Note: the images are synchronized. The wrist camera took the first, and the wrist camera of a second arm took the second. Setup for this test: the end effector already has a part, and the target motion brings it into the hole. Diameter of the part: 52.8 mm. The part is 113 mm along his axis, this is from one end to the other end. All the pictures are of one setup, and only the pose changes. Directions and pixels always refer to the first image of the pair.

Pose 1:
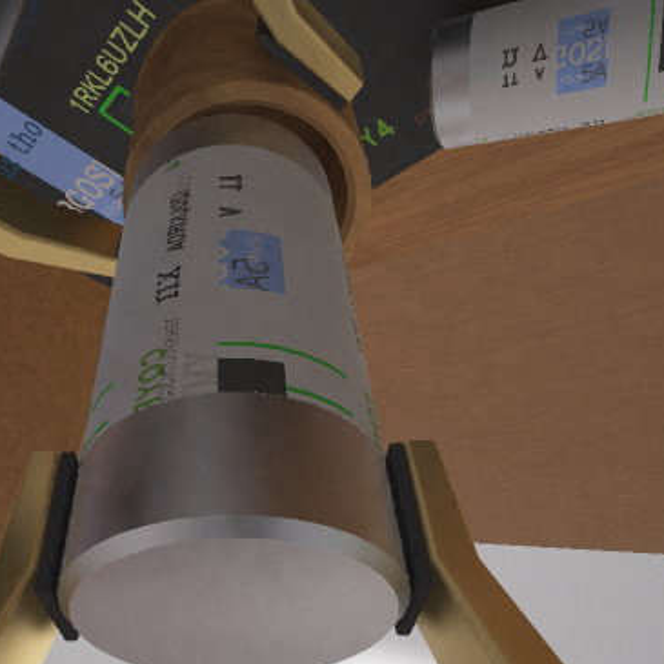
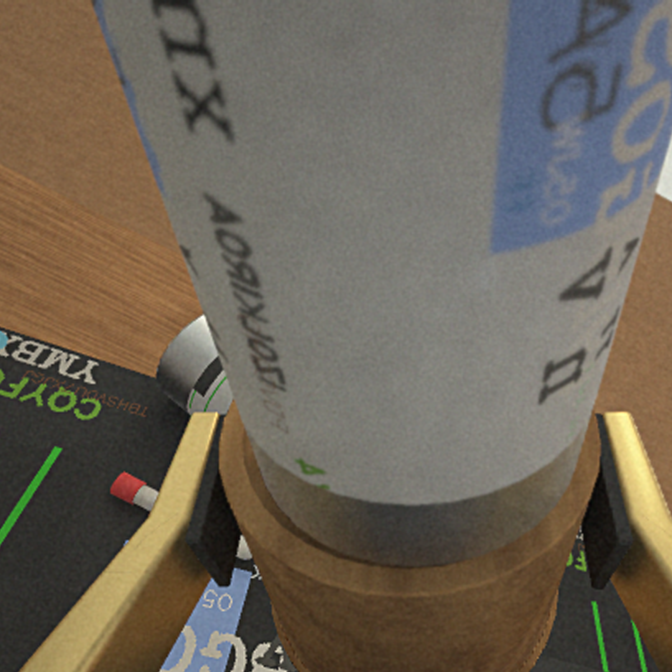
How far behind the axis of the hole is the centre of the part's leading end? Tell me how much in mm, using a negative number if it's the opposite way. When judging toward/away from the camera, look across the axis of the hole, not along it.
-1.3
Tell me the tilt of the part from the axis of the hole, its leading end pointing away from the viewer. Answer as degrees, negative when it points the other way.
+1
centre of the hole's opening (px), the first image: (246, 212)

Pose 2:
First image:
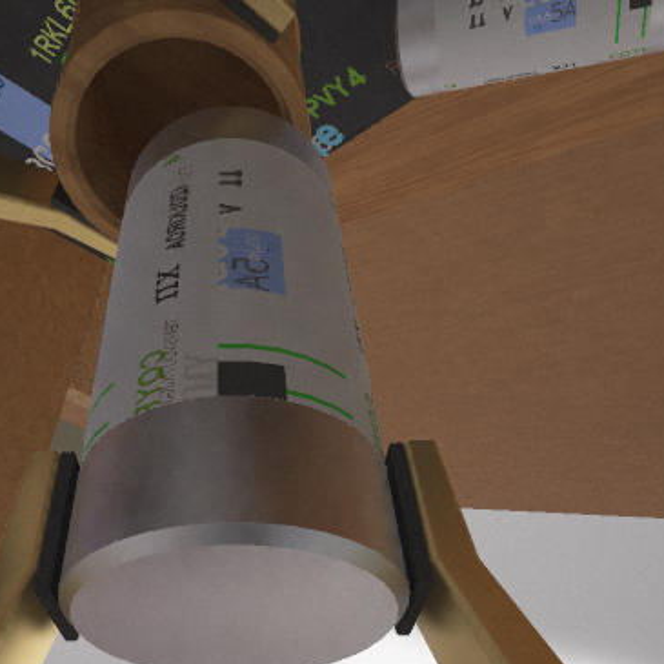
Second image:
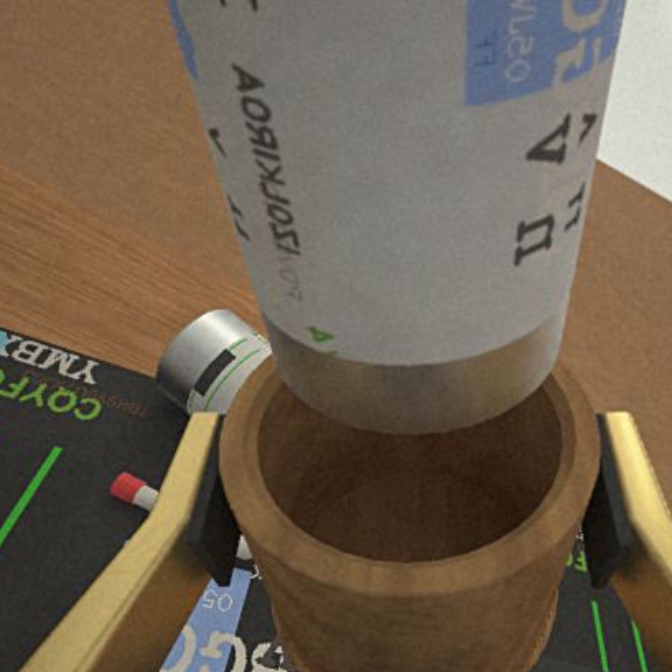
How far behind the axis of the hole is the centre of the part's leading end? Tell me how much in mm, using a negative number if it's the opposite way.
+9.4
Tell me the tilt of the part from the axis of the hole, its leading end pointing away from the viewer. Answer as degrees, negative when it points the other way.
+2
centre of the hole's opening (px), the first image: (181, 156)

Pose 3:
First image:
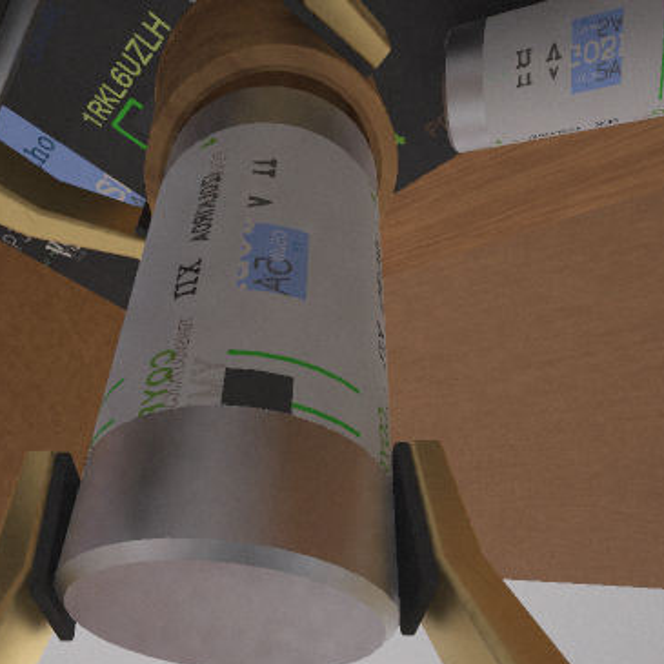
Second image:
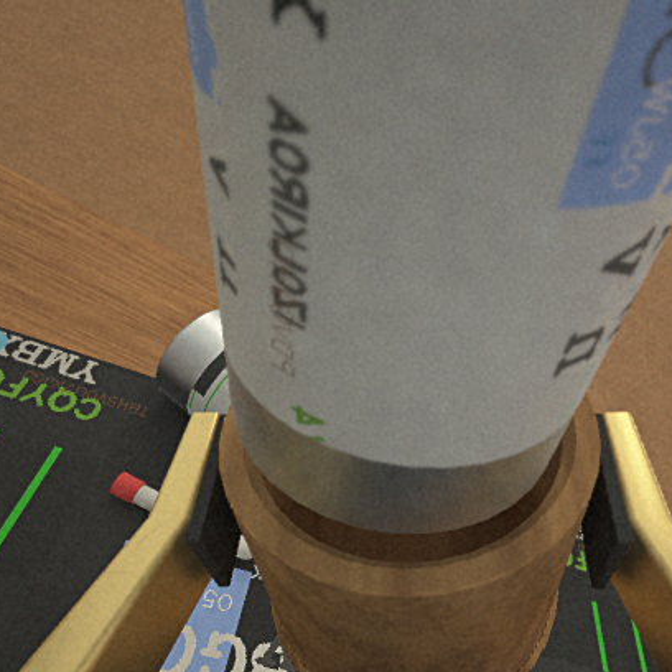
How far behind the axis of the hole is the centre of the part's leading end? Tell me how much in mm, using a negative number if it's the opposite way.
-2.6
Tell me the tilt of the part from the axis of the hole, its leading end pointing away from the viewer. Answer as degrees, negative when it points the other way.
-6
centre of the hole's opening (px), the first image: (270, 185)

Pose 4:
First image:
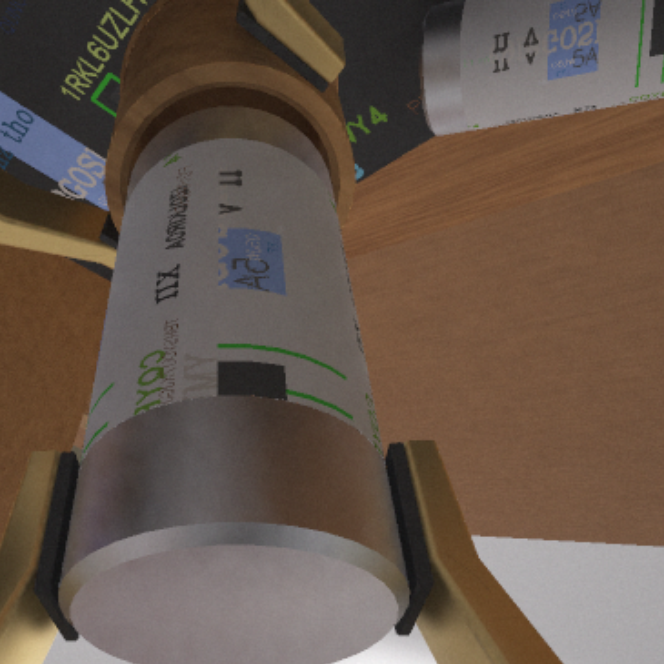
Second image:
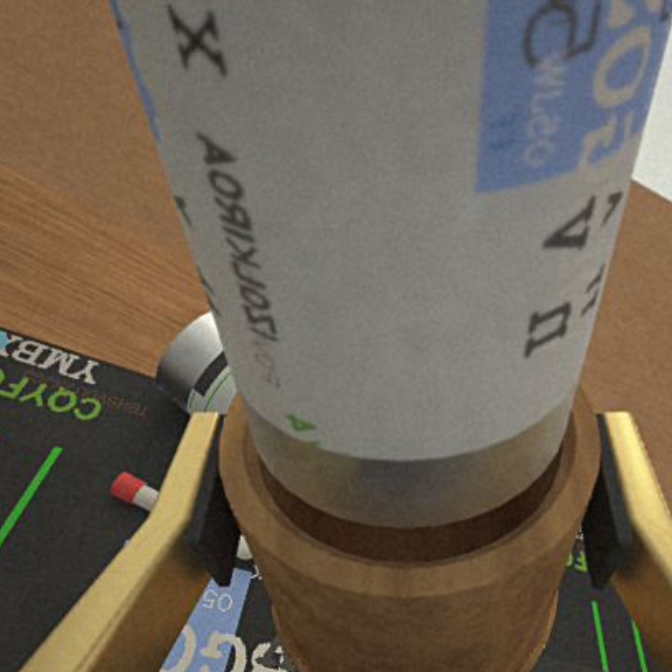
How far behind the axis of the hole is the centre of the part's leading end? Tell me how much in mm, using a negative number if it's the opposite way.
0.0
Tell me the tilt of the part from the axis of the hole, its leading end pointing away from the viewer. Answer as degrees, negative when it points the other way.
0
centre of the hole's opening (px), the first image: (229, 196)

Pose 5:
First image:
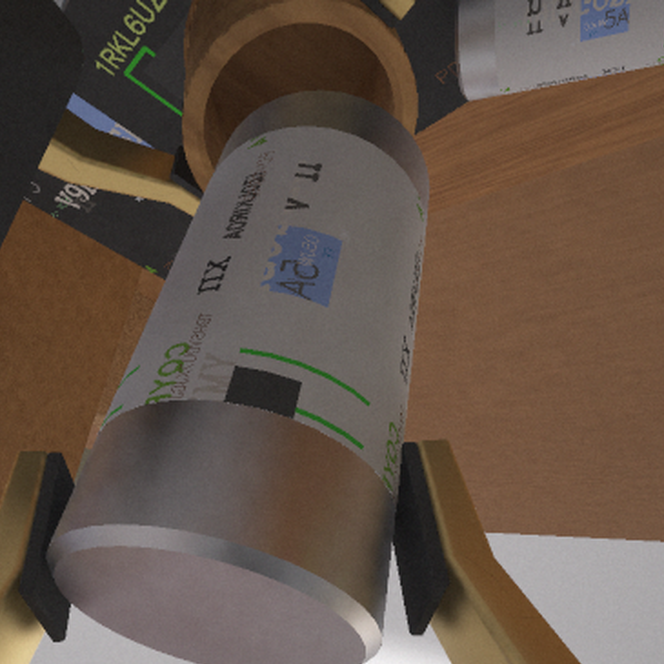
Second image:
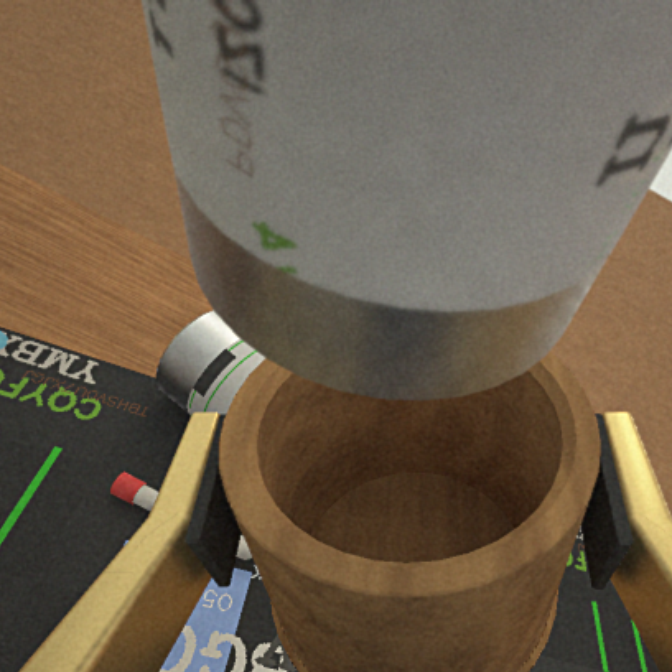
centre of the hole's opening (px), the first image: (298, 132)
